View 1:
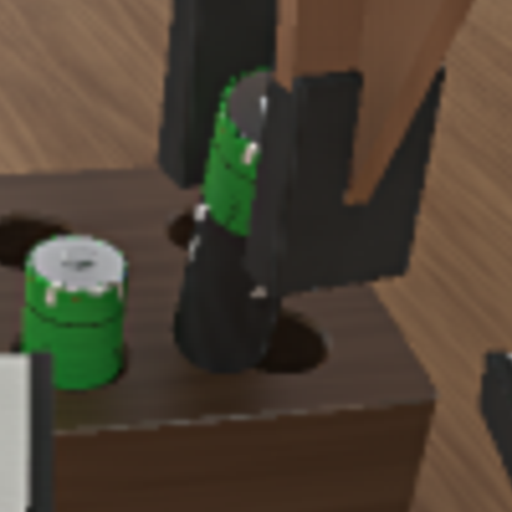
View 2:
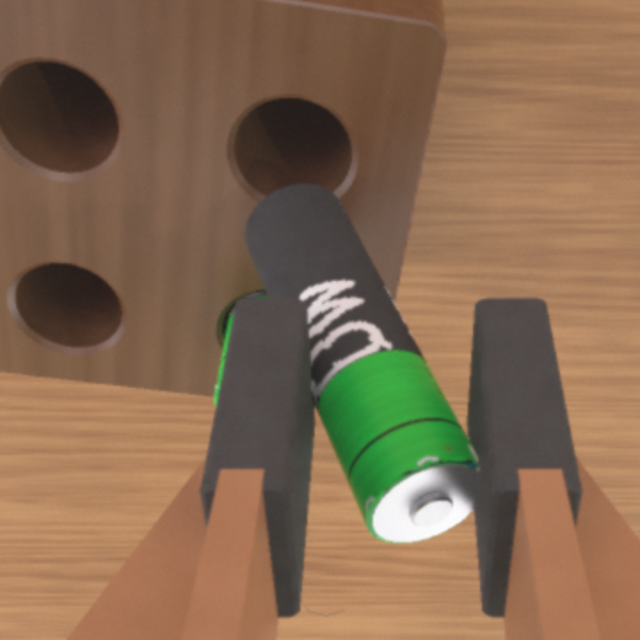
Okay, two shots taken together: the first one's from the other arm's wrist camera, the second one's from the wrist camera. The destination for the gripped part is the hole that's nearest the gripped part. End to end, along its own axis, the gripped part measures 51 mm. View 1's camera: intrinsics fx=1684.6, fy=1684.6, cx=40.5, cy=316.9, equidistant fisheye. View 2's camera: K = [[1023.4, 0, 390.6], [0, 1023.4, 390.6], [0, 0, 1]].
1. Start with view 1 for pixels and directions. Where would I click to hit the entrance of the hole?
(275, 339)

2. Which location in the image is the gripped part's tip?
(220, 334)

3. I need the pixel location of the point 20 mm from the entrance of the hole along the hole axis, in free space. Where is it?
(293, 224)

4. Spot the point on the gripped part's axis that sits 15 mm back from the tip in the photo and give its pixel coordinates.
(236, 275)

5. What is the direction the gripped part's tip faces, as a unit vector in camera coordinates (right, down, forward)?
[-0.06, 0.56, 0.83]

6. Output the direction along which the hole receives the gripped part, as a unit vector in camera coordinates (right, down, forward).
[-0.05, 0.82, 0.56]

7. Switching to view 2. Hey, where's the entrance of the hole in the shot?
(292, 156)

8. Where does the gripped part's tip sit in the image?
(294, 225)

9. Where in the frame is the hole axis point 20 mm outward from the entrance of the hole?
(280, 237)

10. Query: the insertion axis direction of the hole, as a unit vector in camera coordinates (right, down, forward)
[0.00, -0.66, 0.75]

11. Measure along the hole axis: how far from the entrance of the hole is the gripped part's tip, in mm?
2.5 mm

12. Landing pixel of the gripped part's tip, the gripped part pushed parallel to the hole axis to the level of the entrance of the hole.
(295, 215)

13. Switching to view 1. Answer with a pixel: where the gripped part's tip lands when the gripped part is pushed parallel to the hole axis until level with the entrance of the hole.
(218, 348)

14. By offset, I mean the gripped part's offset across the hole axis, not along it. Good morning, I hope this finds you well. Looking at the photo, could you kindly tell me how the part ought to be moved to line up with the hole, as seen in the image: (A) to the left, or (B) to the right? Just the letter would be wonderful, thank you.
B

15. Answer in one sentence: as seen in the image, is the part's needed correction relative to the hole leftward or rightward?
Its needed correction is rightward.

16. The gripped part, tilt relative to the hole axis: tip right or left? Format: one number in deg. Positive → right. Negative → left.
-4

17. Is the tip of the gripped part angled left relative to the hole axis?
yes

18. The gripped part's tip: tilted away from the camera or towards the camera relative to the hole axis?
away

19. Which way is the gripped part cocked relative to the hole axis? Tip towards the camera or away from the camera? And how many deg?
21° away

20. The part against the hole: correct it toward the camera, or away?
away

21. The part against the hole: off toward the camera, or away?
toward the camera

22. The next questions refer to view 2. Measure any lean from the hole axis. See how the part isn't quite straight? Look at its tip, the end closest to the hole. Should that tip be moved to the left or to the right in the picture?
Right

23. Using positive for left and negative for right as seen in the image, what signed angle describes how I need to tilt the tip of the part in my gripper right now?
-21°
